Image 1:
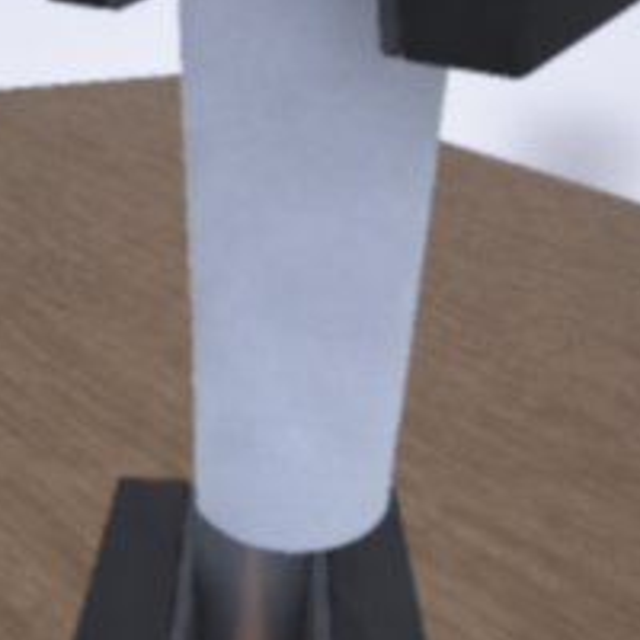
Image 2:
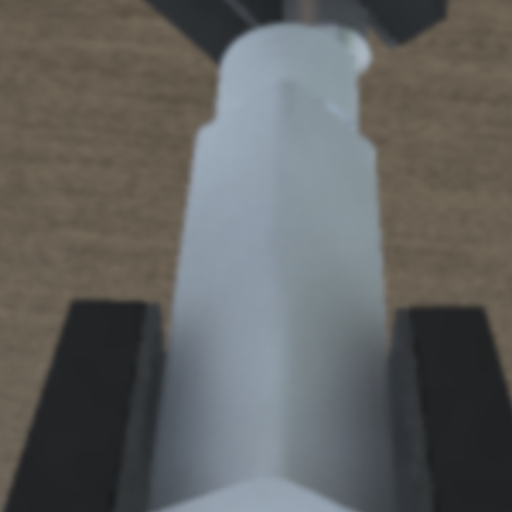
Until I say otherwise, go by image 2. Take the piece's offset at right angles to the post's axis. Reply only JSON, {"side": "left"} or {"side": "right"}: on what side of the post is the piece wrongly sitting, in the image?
{"side": "left"}

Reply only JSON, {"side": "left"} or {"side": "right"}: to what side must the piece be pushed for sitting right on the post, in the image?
{"side": "right"}

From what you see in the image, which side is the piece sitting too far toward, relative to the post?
The left

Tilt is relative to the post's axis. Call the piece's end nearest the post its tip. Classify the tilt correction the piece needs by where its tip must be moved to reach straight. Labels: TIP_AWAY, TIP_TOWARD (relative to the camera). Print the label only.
TIP_TOWARD

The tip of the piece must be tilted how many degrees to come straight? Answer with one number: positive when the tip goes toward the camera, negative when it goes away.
+2°

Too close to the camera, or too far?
Too close.
